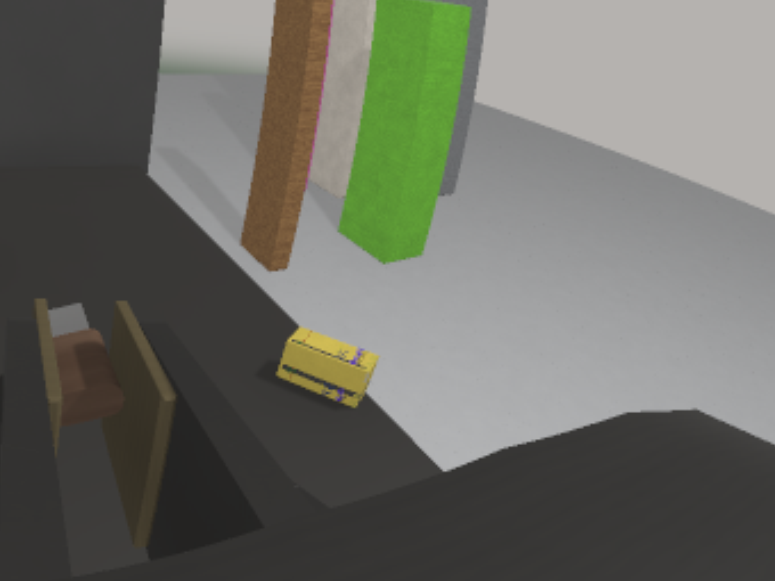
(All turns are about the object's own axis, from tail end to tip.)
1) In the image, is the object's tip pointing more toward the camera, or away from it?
Away
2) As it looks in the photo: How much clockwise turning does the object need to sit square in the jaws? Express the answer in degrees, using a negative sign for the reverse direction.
+16
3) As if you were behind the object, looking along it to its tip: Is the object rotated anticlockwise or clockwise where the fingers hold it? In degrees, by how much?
16° anticlockwise
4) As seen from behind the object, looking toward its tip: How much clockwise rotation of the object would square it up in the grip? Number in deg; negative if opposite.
+16
